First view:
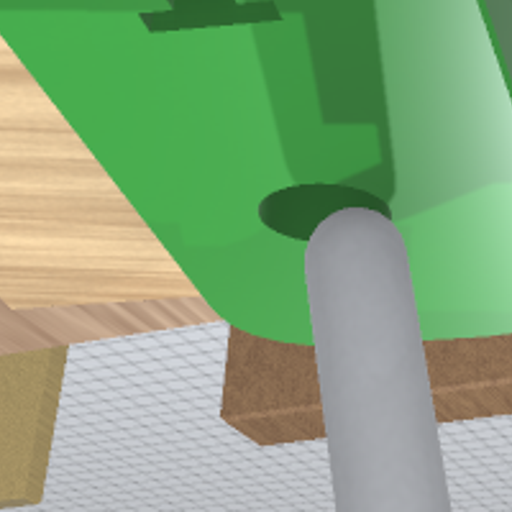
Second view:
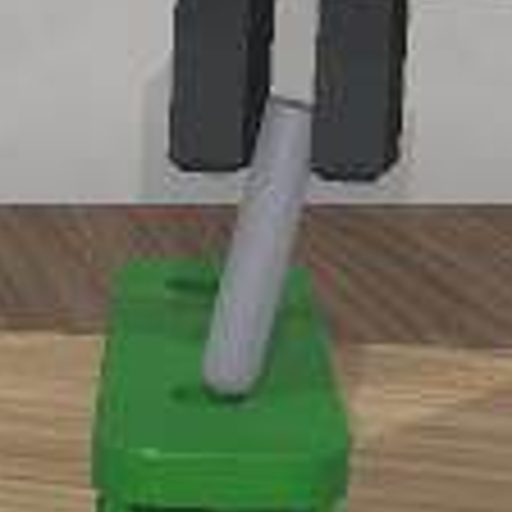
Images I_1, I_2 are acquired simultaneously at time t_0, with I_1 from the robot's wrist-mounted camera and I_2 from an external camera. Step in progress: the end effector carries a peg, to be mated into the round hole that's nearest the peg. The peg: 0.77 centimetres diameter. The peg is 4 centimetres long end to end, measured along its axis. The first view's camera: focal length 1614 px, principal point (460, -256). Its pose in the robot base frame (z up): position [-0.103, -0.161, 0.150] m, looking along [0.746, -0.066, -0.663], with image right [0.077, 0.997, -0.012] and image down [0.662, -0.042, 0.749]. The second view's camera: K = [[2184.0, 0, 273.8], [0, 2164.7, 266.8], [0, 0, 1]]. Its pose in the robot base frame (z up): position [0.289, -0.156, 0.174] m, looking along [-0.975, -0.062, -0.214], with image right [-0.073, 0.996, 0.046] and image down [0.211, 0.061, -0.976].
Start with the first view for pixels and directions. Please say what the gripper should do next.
Swing the peg's back end 11° left, pivoting on its leading end. Shift the peg 2 mm left. Then push it straight in.
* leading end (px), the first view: (348, 214)
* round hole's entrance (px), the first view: (324, 214)
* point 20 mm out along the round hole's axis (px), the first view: (305, 487)
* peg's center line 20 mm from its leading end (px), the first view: (389, 483)
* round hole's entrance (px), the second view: (208, 395)
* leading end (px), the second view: (223, 392)
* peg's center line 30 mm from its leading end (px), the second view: (278, 177)
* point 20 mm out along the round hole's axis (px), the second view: (214, 247)
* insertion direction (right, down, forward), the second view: [-0.05, 0.98, 0.21]
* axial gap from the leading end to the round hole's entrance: 0 mm
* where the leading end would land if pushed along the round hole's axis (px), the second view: (223, 395)
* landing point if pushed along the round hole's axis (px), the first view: (349, 210)
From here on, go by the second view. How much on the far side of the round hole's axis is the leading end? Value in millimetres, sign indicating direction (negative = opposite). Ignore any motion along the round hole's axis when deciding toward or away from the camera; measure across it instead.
0
